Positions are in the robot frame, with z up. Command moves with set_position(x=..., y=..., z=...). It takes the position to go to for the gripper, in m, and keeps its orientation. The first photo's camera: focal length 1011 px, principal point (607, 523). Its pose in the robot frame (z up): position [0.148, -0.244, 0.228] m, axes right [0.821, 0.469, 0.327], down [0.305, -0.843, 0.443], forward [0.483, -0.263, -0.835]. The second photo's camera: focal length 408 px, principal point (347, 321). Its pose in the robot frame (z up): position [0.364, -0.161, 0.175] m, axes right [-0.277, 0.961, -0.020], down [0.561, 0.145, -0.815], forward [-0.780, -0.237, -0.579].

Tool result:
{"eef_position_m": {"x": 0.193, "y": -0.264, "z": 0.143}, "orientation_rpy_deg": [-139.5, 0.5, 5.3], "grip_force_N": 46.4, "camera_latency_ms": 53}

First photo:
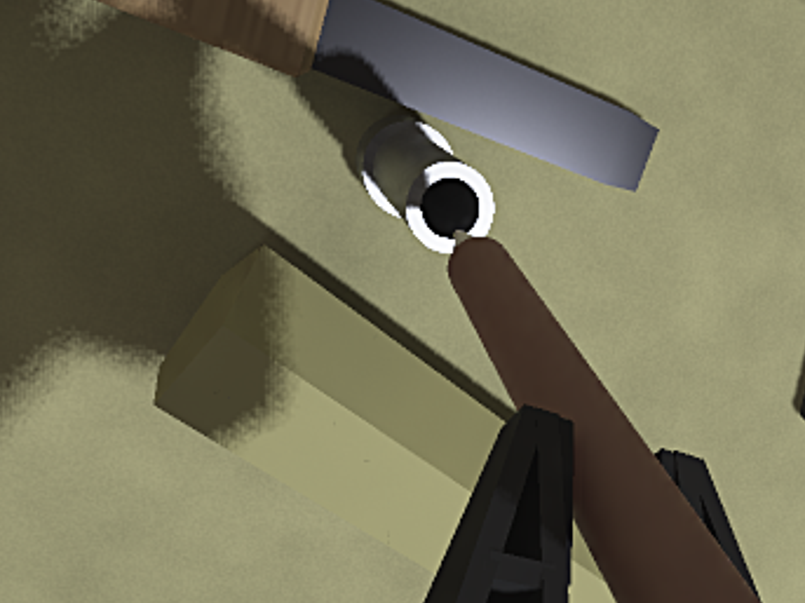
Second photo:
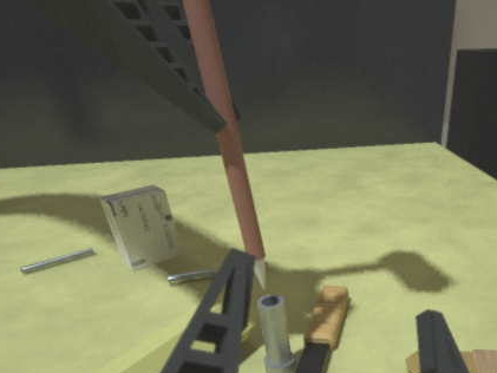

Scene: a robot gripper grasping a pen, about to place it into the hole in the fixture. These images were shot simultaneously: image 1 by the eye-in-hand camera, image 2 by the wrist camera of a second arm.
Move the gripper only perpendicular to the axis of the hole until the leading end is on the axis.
set_position(x=0.192, y=-0.262, z=0.143)

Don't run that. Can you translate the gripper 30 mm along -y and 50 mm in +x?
set_position(x=0.243, y=-0.294, z=0.143)

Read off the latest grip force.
46.4 N
